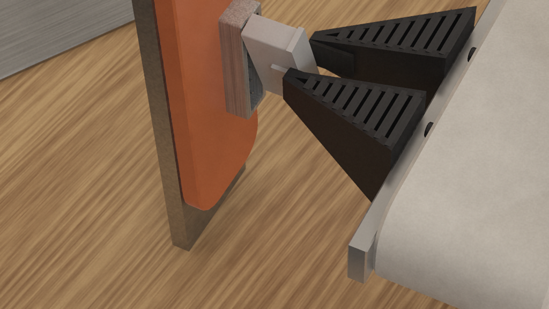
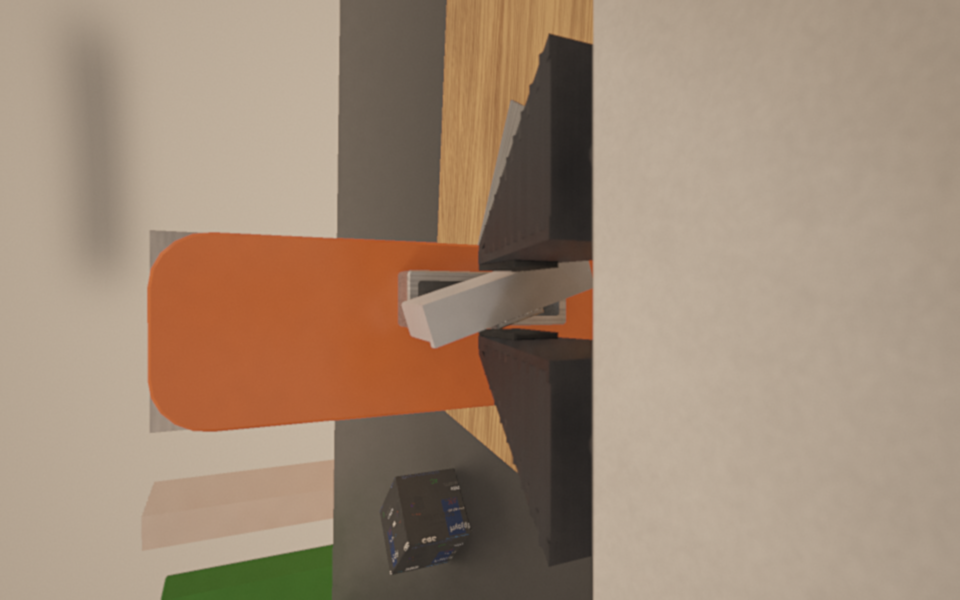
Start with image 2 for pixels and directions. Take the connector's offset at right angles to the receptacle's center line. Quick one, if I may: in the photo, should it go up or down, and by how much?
Down, 1.2 mm
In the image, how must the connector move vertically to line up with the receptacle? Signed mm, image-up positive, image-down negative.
-1.2 mm
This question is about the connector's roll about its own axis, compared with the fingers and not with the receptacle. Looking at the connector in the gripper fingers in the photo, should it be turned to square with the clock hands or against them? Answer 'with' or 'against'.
with
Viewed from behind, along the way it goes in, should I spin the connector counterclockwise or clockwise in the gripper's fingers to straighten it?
clockwise
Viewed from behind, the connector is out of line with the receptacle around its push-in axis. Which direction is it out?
Counterclockwise
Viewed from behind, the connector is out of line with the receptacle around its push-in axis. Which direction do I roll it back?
Clockwise
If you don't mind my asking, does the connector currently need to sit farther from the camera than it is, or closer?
farther
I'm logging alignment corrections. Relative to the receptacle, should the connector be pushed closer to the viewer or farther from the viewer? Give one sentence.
It should be pushed farther from the viewer.
